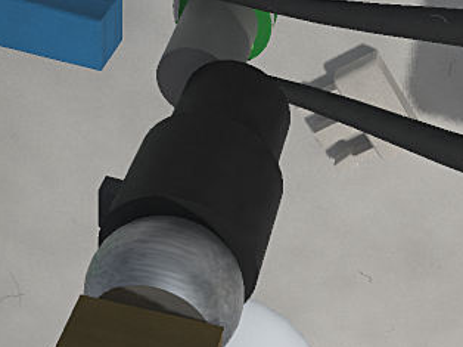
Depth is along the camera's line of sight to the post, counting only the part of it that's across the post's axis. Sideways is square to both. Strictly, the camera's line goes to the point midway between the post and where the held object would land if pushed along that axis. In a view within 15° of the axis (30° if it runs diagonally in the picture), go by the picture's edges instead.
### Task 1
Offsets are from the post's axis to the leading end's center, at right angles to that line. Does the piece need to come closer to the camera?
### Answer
Yes.
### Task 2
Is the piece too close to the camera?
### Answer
No.
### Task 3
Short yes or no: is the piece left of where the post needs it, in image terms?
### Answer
No
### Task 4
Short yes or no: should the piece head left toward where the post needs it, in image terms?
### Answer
Yes
